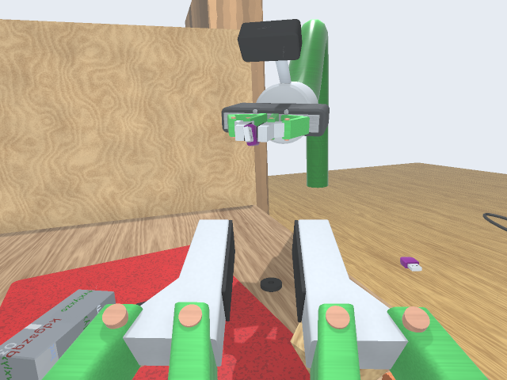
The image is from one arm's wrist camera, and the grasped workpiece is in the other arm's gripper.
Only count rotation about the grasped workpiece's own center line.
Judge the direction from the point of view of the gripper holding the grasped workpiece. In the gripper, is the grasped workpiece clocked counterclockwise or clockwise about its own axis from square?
clockwise
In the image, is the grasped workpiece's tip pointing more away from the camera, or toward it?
toward
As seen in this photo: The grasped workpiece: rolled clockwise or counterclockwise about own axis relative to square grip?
counterclockwise
